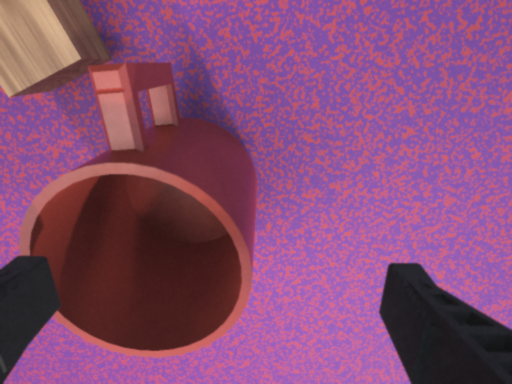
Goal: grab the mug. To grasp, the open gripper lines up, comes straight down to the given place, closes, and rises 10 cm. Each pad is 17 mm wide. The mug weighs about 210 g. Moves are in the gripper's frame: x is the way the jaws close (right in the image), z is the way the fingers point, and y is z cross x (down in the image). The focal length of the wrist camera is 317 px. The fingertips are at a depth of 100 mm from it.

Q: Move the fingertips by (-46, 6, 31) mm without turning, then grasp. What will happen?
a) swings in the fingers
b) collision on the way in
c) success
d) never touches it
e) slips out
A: b
